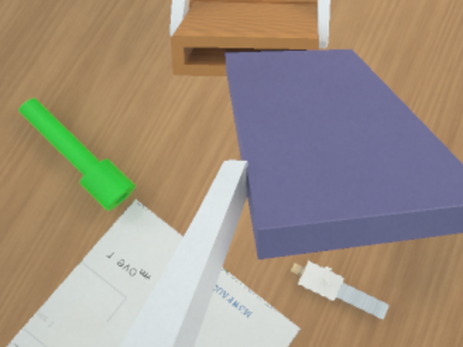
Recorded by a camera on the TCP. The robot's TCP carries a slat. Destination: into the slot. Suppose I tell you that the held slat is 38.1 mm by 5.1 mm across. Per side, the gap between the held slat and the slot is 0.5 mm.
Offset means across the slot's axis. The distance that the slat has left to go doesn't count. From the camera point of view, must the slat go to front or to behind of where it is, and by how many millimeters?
To behind, 7.2 mm

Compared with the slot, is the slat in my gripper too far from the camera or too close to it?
It's too close to the camera.

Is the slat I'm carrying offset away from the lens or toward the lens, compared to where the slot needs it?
It's offset toward the lens.

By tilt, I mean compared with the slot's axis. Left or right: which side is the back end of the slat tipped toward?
Right

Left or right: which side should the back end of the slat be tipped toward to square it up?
Left

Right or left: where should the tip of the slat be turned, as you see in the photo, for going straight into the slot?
right

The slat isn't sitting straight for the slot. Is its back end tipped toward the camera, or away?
Toward

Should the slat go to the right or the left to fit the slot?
It should go to the left.

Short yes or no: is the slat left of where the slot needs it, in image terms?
No

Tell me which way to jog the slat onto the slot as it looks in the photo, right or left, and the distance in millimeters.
Left, 13.5 millimeters
